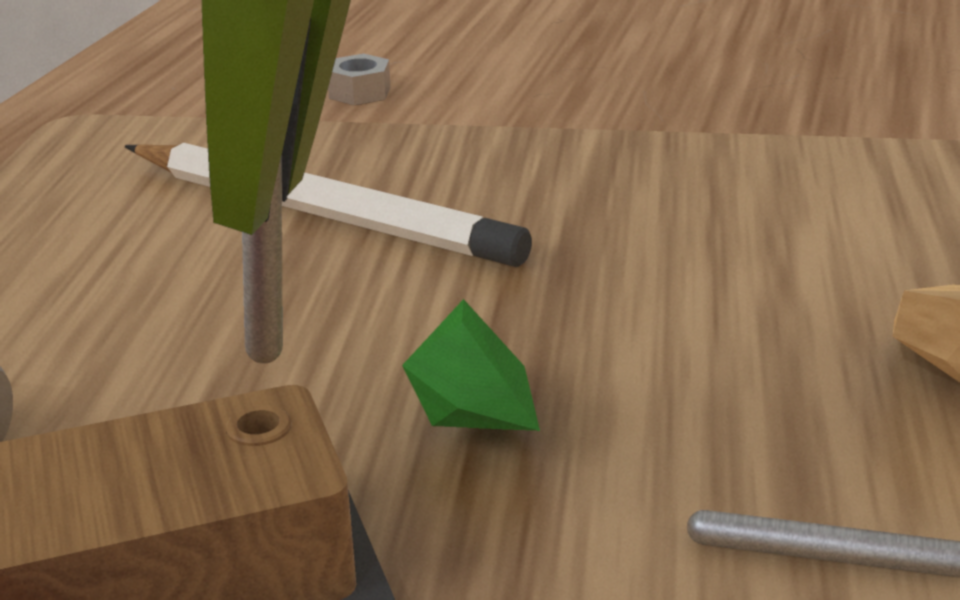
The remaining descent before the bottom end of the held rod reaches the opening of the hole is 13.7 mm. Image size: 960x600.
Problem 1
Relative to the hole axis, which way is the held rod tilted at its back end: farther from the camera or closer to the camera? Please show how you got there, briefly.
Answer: If it were straight, the held rod would be seen about 58° from end-on
It's seen about 56° from end-on
Its back end leans 58 - 56 = 2° closer to the camera, so its bottom points farther from the camera
Answer: Closer
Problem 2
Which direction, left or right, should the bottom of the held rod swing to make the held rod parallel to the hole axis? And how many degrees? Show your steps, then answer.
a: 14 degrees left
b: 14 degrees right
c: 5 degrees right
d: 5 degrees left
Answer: Bottom at (264, 360)
20 mm back along its center line: (262, 261)
If it were straight, that would be at (252, 259)
The difference has a component of 10.0 px right
At about 6.03 px/mm, that's 10.0 / 6.03 = 1.7 mm
Its back end leans asin(1.7 / 20) = 5° that way, so its bottom points left
Answer: c
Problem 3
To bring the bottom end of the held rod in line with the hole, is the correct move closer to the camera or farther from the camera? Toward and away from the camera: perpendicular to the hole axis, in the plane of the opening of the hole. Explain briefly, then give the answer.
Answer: Bottom at (264, 360), hole at (258, 422)
Gap along the axis ≈ 13.7 mm
Pushed straight in, it lands at (271, 425)
Its miss has a component of 4.6 px closer to the camera
Scale that way ≈ 3.12 px/mm
Offset = 4.6 / 3.12 = 1.5 mm
Answer: Farther
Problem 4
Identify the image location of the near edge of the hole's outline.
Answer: (259, 434)
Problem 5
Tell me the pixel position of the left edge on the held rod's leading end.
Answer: (255, 360)
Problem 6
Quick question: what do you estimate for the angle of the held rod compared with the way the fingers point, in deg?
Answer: 7
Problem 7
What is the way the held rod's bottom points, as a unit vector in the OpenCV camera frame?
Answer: [-0.07, 0.85, 0.52]
